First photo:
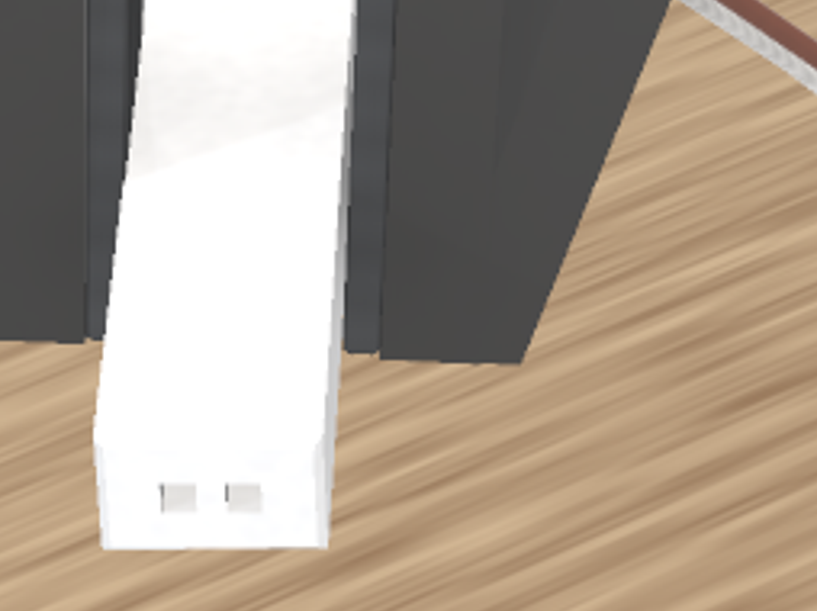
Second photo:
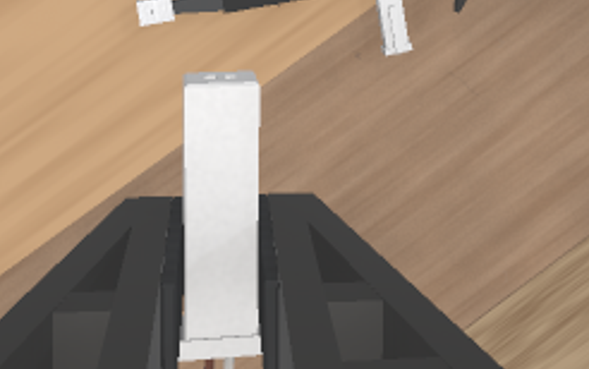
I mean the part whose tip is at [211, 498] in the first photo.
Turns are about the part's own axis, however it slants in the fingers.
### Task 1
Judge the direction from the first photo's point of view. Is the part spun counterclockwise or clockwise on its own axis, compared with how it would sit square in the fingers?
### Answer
counterclockwise

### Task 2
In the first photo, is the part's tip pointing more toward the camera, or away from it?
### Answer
toward

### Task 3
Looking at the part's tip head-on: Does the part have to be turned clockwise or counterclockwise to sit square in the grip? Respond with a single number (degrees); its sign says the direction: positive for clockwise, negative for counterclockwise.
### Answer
4

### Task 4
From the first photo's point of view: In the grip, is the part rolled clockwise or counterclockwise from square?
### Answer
counterclockwise

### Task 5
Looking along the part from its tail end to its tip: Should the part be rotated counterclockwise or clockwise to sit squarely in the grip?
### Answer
counterclockwise
